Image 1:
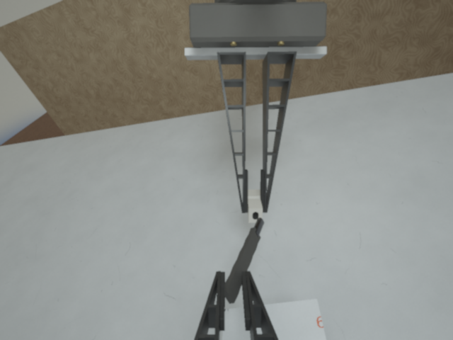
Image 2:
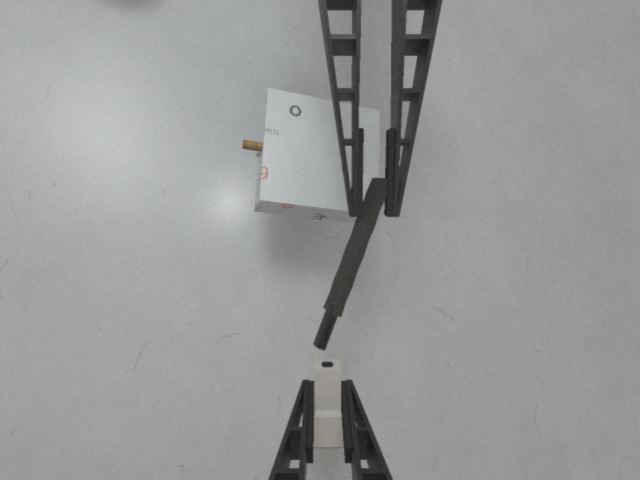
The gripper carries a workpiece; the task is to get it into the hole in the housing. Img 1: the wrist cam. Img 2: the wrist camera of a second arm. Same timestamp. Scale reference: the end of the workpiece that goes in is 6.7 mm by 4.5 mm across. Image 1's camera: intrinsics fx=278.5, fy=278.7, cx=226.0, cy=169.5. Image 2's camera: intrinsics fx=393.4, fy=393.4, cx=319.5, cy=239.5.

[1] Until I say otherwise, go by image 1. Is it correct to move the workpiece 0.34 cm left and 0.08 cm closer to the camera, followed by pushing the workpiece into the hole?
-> Not yet. Tilt the workpiece's back end 21° right, pivoting on its leading end. Roll it 30° clockwise, as seen from its back end. Then make that move, and slide it straight in.
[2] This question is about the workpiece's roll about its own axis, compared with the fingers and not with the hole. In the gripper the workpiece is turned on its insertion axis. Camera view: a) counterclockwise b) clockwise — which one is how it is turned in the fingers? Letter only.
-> a
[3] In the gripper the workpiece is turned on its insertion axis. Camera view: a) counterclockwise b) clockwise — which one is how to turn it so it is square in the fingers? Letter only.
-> b
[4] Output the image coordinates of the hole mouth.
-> (255, 215)
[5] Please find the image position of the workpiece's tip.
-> (260, 220)
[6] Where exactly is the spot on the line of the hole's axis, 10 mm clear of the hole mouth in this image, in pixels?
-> (256, 222)
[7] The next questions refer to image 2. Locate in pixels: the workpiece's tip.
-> (319, 347)
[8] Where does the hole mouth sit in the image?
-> (327, 364)
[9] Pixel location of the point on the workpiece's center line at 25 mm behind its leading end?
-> (340, 290)
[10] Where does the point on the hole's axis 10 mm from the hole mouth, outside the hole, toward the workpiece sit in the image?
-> (327, 340)
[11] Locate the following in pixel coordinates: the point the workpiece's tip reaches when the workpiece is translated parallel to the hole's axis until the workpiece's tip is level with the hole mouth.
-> (319, 364)
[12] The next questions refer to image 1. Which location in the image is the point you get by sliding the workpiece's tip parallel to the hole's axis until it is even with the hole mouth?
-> (259, 215)
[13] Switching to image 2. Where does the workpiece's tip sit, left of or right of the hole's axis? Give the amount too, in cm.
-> 0.35 cm left
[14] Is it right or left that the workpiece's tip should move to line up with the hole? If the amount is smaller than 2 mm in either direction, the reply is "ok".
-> Right
